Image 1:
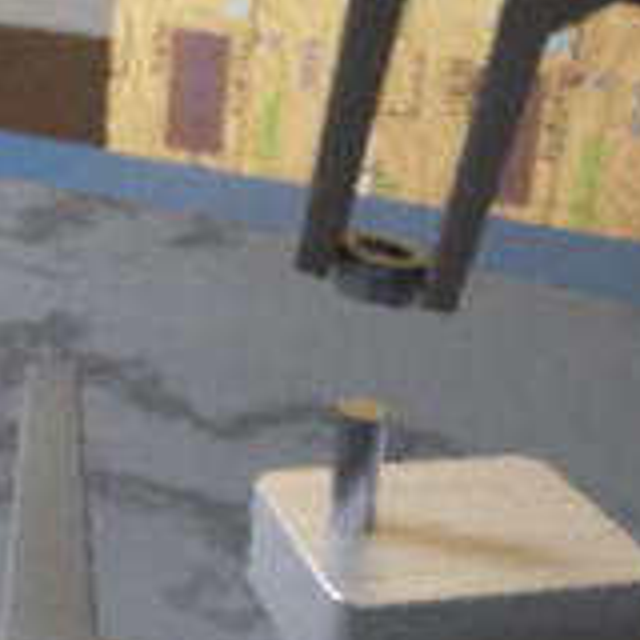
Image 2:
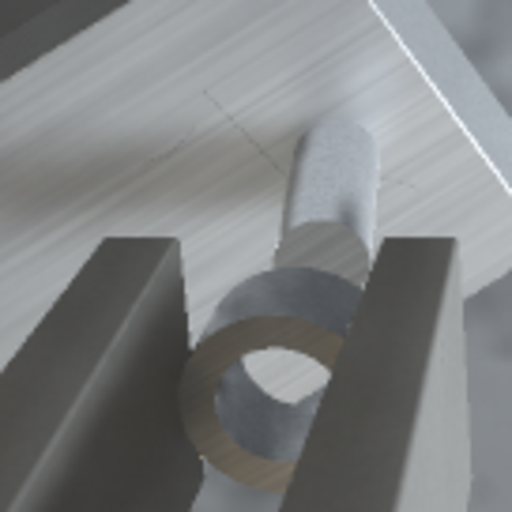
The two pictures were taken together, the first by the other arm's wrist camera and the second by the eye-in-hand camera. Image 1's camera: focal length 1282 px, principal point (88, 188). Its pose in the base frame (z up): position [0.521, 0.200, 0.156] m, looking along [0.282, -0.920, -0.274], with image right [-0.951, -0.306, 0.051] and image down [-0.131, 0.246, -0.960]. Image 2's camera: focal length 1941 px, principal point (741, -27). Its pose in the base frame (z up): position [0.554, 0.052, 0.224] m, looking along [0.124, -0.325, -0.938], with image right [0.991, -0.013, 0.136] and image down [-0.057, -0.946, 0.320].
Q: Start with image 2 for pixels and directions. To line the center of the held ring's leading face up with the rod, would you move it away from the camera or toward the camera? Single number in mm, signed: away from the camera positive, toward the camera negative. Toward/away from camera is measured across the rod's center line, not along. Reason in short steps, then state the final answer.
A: Image 2: leading end at (302, 352), rod at (321, 262)
Image 1: leading end at (373, 290), rod at (363, 409)
Let g be the gap along the axis, d the offset away from image 2's camera, and s the offset to the right in image 2
s ≈ -0.5 mm
In image 2 it looks 7.6 mm out along the axis: 0.46 g + 0.89 d = 7.6
In image 1 it looks 21.9 mm out along the axis: 0.91 g + 0.4 d + 0.11 s = 21.9
Solving: g = 26.4 mm, d = -5.1 mm
So: 5.1
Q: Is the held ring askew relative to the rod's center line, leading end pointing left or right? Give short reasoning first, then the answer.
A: Leading end at (302, 352)
10 mm back along its center line: (276, 415)
If it were straight, that would be at (293, 414)
The difference has a component of 16.9 px left
At about 12.72 px/mm, that's 16.9 / 12.72 = 1.3 mm
Its tail end leans asin(1.3 / 10) = 7° that way, so its leading end points right
So: right
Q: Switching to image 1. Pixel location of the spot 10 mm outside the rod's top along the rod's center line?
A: (369, 361)
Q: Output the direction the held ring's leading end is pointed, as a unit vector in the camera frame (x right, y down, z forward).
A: [-0.18, 0.93, 0.31]
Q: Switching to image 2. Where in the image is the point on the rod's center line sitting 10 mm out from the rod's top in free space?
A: (314, 311)
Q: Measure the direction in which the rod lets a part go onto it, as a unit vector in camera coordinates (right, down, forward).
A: [-0.14, -0.32, 0.94]
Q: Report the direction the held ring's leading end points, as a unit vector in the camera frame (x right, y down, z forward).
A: [0.00, -0.32, 0.95]
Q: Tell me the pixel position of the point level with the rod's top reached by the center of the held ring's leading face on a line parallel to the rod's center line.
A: (323, 216)
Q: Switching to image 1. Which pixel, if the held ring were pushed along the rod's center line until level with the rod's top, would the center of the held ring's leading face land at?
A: (358, 419)
